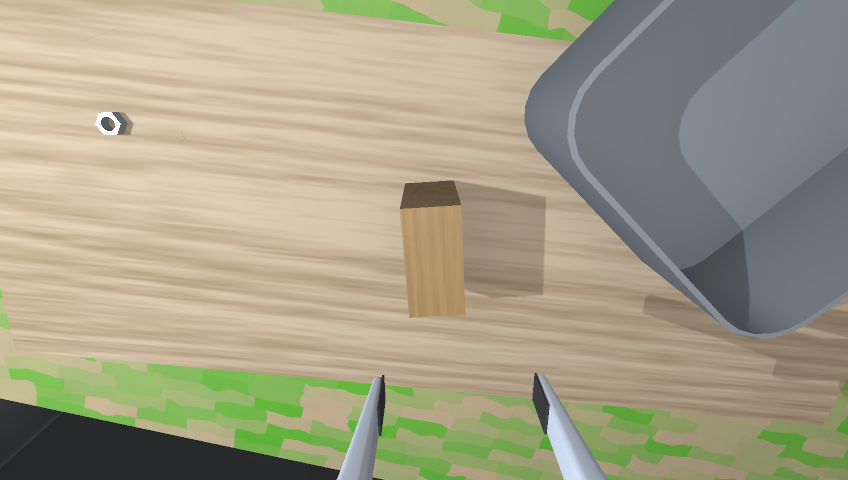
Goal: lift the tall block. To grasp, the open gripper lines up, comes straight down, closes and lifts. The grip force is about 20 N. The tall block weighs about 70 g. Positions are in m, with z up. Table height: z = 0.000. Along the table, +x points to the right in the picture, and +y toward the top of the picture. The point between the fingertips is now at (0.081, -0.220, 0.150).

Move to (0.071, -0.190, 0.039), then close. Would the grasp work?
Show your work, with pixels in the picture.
Open fingertips: (382, 208) and (470, 207)
Their height above the table: 0.039 m
Way in: clear.
The fingers overlap it by 0.022 m from their tips.
Width at the pads: 0.031 m
Once gripped, the pads press on it head-on.
Weight: about 70 g
Center of mass: (433, 244), 0.024 m horizontally from the middle of where it's gripped
The pads can hold that.
Answer: Yes
